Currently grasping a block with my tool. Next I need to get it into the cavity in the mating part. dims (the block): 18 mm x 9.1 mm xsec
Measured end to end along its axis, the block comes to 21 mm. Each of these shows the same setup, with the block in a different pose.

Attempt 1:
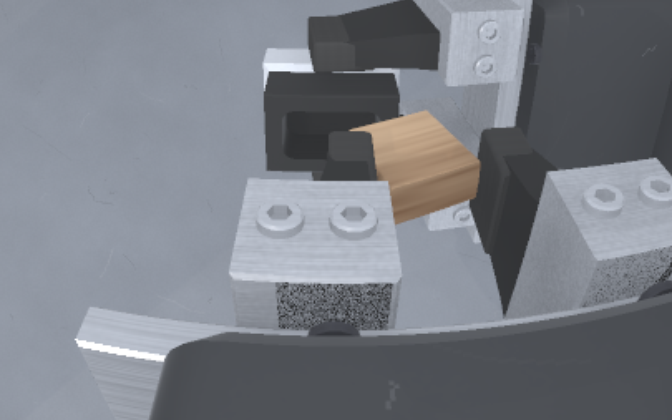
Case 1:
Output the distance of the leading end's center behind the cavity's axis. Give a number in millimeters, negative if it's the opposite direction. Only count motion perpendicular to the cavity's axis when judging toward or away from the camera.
-3.4
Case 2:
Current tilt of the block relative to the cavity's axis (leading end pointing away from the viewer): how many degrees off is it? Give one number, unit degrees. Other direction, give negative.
-2.4
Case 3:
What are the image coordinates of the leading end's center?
(389, 137)
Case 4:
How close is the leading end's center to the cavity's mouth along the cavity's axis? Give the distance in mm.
8.3 mm

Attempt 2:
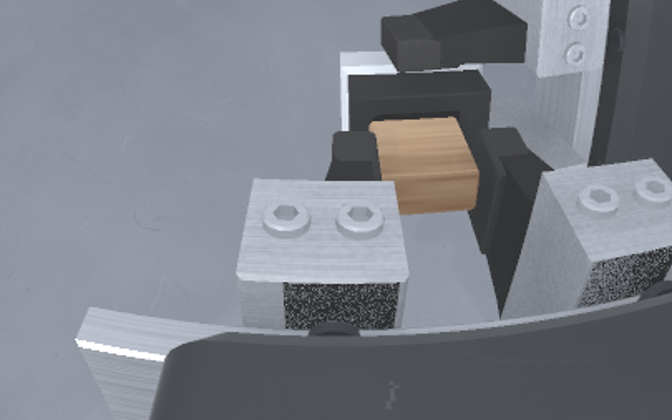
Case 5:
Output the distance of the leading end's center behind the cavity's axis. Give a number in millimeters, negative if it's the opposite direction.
-1.0
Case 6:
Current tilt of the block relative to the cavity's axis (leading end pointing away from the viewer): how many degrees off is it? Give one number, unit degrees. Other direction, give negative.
-0.1
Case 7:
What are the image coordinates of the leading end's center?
(412, 137)
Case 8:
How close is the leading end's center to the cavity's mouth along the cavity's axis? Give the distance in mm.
0.2 mm

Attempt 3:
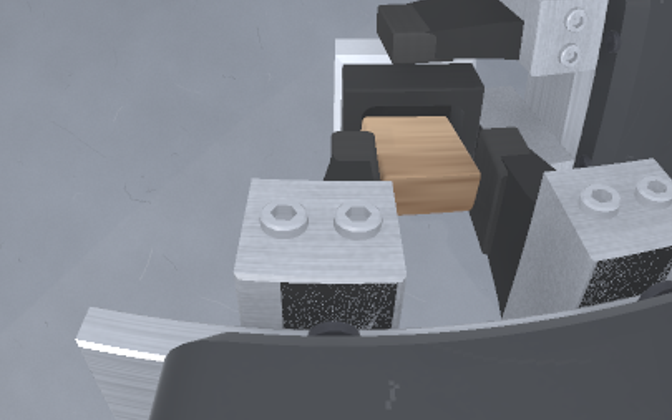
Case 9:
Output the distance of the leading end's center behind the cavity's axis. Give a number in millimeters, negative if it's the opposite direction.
-1.2
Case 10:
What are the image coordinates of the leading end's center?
(403, 134)
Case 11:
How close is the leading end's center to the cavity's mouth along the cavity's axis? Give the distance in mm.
2.1 mm

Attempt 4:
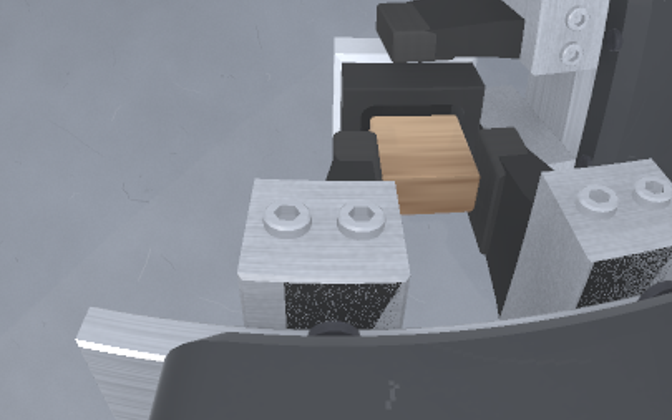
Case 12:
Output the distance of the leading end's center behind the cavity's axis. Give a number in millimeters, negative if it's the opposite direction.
0.0
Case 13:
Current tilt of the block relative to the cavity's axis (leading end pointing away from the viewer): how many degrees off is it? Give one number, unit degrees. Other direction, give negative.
0.0
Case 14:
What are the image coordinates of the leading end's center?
(412, 133)
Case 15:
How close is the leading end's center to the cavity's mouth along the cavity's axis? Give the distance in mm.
1.1 mm

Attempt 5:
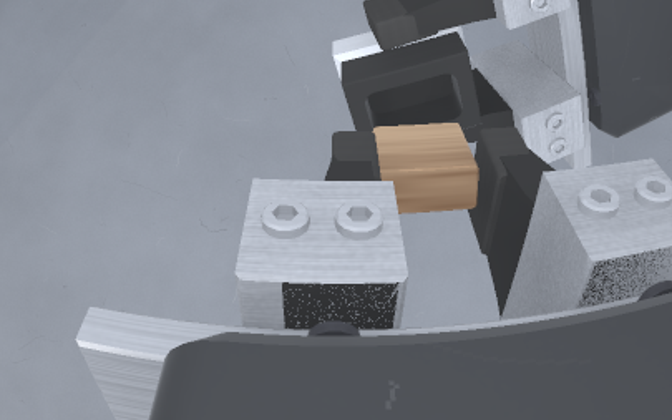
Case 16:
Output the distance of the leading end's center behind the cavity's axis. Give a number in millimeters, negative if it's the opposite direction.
+0.7
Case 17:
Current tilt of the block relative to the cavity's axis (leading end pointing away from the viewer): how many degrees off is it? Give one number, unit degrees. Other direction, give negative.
+9.9
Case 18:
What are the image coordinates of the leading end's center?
(416, 144)
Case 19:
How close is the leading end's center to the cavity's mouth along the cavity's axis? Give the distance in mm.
13.8 mm

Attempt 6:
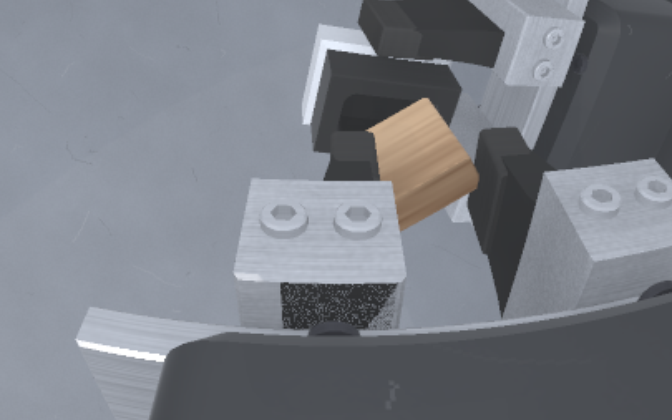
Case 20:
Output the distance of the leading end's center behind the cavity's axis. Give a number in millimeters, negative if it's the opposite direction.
-2.3
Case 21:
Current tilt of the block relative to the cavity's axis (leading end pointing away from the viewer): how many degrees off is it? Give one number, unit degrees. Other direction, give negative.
-4.4
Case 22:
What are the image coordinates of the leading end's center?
(396, 132)
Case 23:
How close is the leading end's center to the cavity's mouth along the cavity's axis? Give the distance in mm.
7.5 mm
